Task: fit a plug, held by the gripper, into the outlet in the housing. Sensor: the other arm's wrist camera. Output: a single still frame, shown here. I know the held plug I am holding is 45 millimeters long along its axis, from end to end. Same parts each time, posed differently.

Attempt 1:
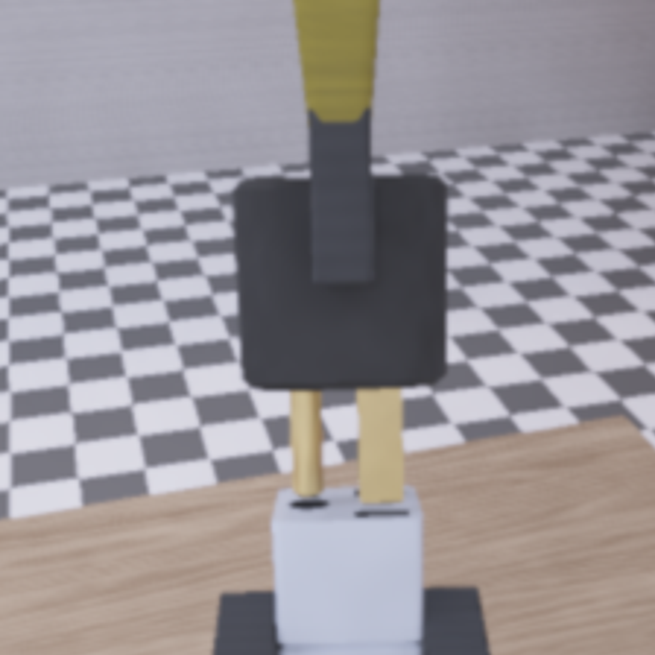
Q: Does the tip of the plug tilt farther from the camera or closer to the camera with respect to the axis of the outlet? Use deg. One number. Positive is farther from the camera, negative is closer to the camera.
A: 0
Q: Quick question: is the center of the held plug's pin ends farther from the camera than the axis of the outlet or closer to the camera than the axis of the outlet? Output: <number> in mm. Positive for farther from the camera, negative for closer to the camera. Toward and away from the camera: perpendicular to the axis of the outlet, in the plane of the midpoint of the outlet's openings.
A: 0.0
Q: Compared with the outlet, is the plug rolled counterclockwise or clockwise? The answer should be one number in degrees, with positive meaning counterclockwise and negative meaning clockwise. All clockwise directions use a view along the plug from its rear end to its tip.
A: 0

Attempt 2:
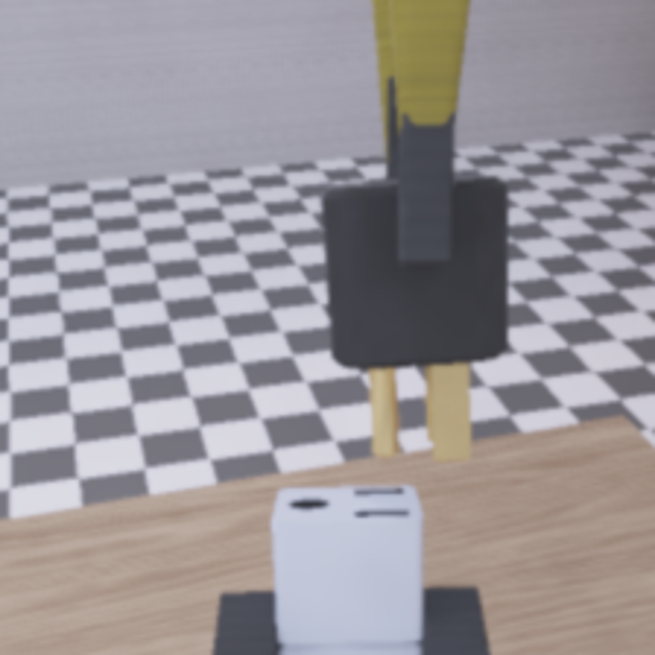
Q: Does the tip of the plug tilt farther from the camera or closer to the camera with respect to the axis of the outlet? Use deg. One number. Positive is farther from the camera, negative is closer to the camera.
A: 4
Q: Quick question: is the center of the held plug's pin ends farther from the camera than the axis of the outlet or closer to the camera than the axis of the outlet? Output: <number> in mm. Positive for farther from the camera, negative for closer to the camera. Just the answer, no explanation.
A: 25.4
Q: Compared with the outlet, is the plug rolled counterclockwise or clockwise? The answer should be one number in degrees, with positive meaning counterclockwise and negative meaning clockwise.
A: 0

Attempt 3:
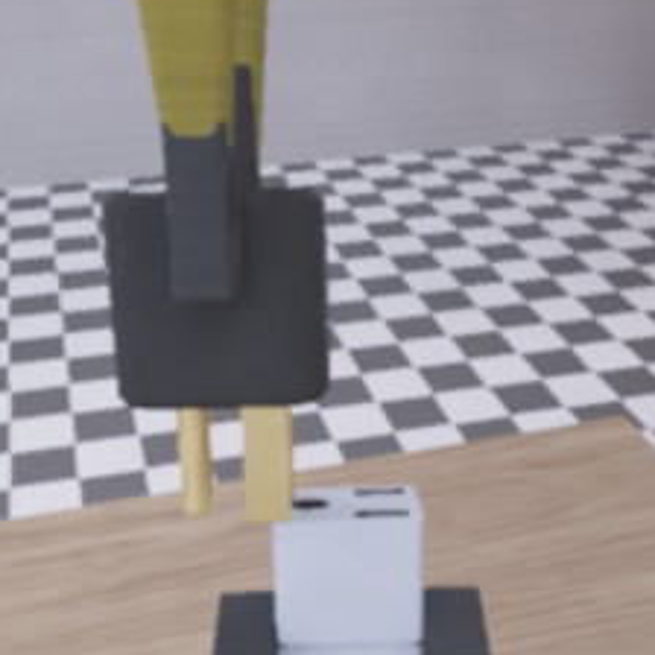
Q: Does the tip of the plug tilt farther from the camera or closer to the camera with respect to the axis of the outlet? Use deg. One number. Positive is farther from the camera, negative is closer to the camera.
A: 0
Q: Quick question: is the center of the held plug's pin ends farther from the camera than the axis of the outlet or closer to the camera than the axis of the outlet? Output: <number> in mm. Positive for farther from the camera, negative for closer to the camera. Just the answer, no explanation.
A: -3.1
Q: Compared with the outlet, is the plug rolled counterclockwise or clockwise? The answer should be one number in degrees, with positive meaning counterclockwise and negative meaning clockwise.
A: 0

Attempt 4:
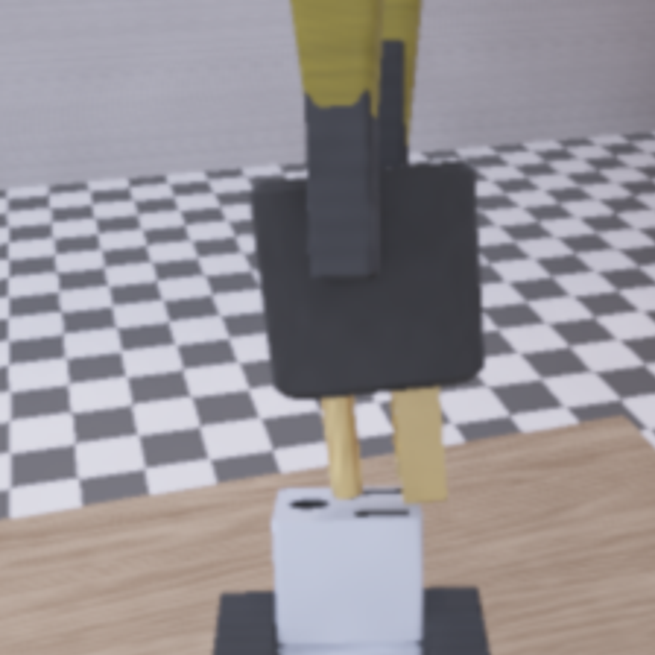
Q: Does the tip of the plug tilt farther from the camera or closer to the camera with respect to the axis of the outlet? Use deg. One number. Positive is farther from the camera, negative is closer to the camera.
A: 3
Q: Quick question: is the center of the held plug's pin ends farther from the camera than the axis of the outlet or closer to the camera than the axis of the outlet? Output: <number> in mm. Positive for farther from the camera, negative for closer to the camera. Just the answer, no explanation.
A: -4.2
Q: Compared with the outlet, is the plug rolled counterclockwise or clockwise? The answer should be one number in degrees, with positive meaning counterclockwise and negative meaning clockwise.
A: 1

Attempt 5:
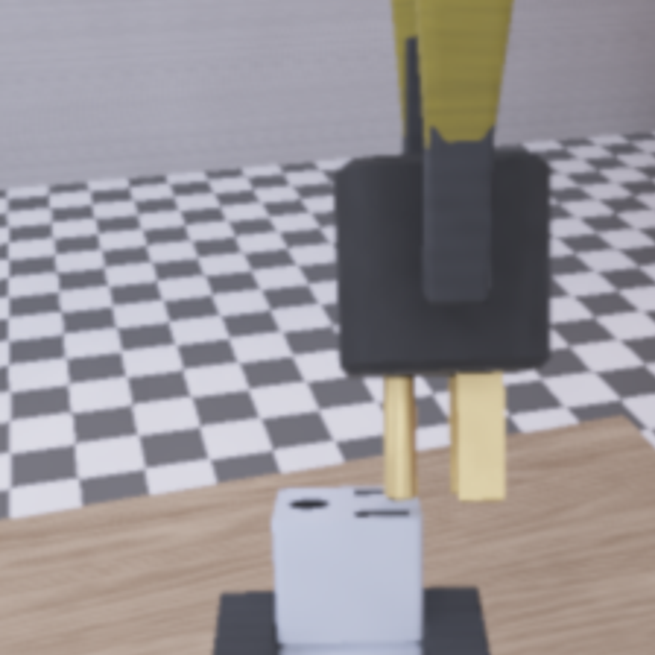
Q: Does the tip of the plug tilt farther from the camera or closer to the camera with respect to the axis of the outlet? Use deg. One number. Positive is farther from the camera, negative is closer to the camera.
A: -10
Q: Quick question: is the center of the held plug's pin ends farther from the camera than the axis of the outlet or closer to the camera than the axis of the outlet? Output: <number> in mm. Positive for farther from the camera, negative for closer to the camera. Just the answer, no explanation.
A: -6.1
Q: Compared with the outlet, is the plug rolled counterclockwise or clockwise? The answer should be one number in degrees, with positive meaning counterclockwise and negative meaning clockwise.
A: -1

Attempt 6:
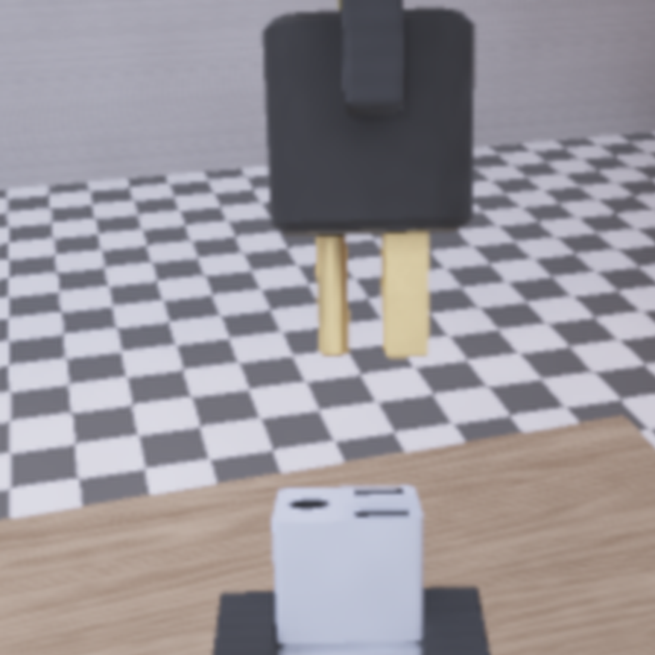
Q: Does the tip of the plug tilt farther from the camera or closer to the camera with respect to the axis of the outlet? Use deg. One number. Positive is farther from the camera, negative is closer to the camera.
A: -2
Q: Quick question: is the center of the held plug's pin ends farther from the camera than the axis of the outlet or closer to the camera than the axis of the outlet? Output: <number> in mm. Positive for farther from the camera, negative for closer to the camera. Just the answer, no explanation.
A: 8.2
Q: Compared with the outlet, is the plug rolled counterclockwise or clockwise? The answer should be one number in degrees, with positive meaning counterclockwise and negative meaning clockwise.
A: 0

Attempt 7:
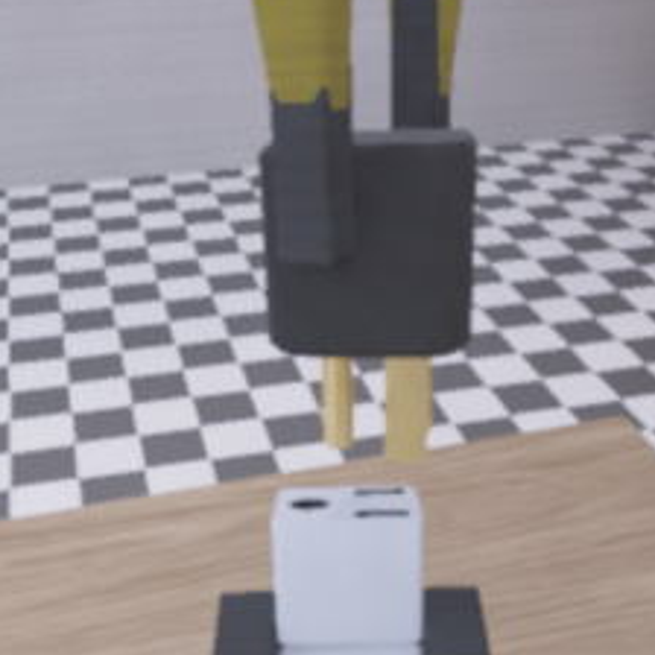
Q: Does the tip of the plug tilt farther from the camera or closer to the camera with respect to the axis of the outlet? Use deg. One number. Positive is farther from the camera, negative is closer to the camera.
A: 8
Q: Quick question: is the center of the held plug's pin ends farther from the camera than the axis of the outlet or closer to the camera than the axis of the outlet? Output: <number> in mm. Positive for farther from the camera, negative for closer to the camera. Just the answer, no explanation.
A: 6.0
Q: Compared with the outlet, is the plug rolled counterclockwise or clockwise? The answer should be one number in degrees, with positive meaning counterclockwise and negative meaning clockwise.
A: -7

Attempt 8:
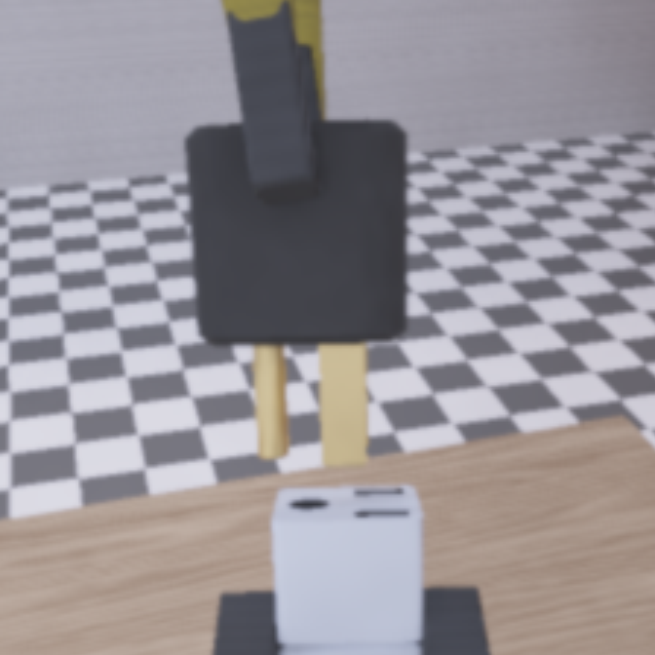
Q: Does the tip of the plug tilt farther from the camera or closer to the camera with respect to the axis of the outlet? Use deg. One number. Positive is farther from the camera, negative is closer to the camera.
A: 0
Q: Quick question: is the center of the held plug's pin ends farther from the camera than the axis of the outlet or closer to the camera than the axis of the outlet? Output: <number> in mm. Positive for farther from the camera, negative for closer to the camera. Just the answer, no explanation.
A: -1.7
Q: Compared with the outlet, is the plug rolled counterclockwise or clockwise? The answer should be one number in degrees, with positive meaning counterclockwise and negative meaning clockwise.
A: -3
